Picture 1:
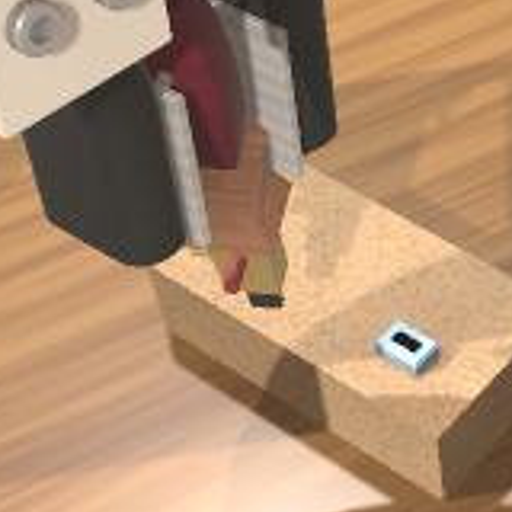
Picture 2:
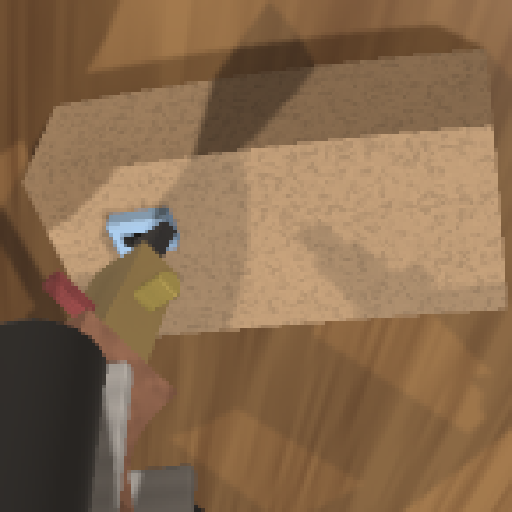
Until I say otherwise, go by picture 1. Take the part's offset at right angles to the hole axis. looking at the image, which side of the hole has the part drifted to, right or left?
left

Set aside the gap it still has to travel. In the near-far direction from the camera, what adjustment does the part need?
Move it farther from the camera.

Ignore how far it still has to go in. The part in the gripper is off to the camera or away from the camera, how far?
To the camera, 2.1 mm.

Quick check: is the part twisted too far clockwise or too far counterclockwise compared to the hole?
counterclockwise

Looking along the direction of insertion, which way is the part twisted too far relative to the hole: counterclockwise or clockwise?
counterclockwise

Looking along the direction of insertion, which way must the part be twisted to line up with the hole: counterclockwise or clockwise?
clockwise

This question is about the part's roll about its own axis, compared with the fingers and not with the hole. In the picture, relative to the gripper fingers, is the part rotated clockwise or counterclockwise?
It's rotated counterclockwise.

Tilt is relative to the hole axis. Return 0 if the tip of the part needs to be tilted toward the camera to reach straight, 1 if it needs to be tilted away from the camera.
0

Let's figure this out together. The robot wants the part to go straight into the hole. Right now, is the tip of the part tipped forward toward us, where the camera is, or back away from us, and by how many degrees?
Back away from us, 8 degrees.

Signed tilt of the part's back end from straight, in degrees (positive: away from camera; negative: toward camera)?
-8°

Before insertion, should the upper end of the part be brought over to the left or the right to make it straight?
right

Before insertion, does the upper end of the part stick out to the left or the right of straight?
left
